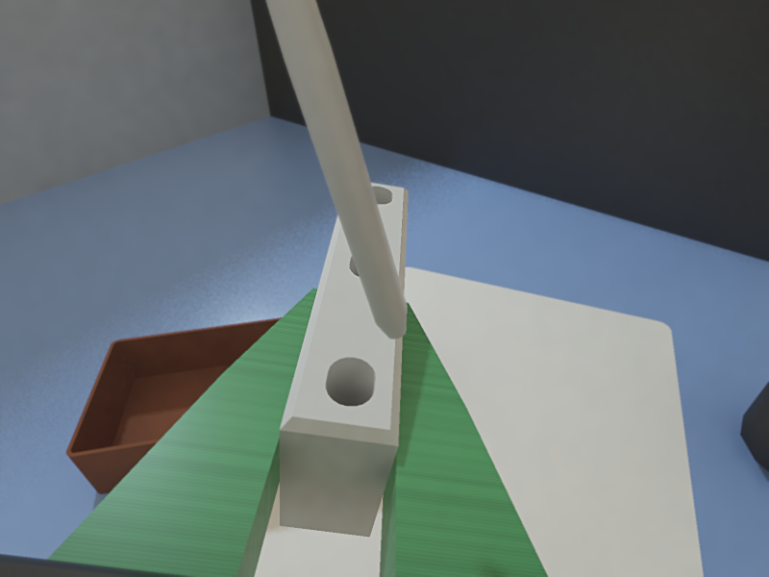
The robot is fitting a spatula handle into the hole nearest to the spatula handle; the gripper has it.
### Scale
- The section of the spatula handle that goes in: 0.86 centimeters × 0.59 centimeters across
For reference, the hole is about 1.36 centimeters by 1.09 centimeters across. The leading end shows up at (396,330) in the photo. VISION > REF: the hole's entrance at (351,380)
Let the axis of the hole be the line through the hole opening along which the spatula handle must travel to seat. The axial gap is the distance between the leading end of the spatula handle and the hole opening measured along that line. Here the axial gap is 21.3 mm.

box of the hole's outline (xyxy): [325, 357, 375, 406]
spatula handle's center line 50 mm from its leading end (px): (302,34)
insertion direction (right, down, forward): [-0.15, 0.76, 0.63]
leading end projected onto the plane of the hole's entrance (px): (380,398)

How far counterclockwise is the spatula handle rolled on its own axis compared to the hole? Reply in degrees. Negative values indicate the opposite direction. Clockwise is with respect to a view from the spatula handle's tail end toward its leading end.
0

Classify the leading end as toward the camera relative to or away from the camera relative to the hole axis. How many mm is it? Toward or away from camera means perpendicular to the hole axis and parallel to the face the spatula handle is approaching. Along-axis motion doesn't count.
toward, 3.3 mm

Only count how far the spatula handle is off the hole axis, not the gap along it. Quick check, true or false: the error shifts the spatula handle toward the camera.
True

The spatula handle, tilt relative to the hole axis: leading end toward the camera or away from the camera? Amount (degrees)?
toward, 7°

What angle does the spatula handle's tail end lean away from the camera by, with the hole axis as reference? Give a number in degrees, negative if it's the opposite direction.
7

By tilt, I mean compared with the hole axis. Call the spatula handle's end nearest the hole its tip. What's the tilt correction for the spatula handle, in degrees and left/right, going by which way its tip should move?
25° left

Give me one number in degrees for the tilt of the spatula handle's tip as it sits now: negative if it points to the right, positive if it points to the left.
-25°
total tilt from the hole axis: 26°
